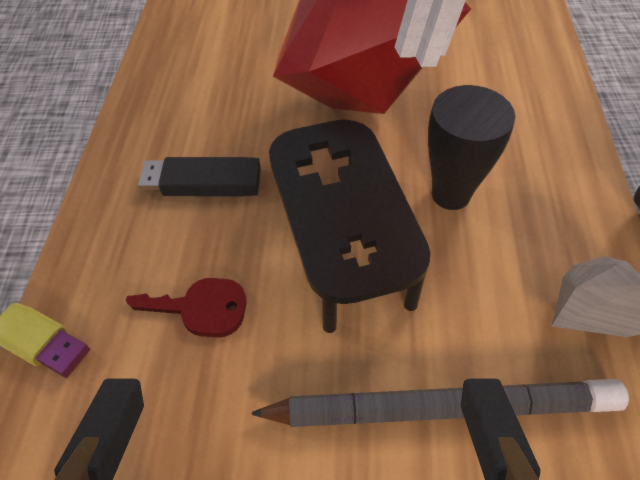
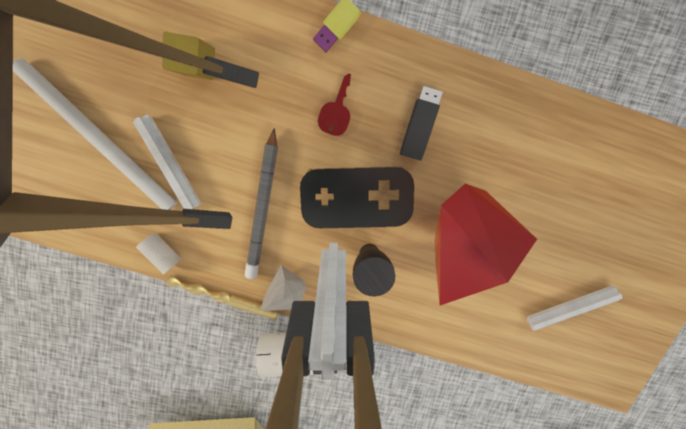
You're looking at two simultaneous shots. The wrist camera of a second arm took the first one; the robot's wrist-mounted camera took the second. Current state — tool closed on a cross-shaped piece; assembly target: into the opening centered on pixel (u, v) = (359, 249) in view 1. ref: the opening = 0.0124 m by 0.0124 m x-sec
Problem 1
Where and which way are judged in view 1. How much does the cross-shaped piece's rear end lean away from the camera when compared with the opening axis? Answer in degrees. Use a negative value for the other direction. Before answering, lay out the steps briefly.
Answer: If it were straight, the cross-shaped piece would be seen about 54° from end-on
It's seen about 58° from end-on
Its rear end leans 58 - 54 = 4° away from the camera, so its tip points toward the camera
So: 4
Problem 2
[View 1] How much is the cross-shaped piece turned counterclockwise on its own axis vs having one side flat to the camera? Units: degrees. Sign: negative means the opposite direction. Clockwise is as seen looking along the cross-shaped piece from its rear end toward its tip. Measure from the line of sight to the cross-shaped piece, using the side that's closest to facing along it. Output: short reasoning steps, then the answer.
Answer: Across its tip, its midline runs from (398, 54) to (439, 52)
Square to the camera, that would run from (398, 46) to (440, 59)
So it's rolled about 31° counterclockwise
So: 31
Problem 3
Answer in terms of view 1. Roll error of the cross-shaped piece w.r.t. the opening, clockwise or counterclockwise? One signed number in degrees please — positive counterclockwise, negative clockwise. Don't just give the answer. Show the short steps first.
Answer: Across its tip, its midline runs from (398, 54) to (439, 52)
Matched to the opening, that would run from (399, 54) to (439, 52)
So it's rolled about 1° clockwise
So: -1
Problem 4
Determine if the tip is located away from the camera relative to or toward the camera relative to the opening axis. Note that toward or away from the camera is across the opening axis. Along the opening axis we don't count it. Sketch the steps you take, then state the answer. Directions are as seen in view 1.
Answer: View 1: tip at (419, 53), opening at (359, 249)
View 2: tip at (333, 252), opening at (324, 197)
Let g be the gap along the axis, d the offset away from view 1's camera, and s the offset to the right in view 1
s ≈ 10.3 mm
In view 1 it looks 48.5 mm out along the axis: 0.56 g + 0.82 d - 0.04 s = 48.5
In view 2 it looks 11.7 mm across the axis (right is positive): 0.99 d - 0.14 s = 11.7
Solving: g = 67.9 mm, d = 13.3 mm
So: away
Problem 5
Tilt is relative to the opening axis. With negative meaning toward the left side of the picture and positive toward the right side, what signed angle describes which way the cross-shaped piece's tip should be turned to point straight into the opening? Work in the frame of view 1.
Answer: +9°
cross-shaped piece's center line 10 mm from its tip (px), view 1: (431, 15)
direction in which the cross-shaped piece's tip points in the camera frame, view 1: [-0.14, 0.60, 0.79]
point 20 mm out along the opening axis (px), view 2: (322, 203)
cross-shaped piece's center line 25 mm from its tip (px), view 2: (332, 281)
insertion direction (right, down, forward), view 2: [0.00, -0.25, 0.97]
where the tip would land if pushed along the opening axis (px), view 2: (336, 217)
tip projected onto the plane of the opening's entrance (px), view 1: (394, 221)
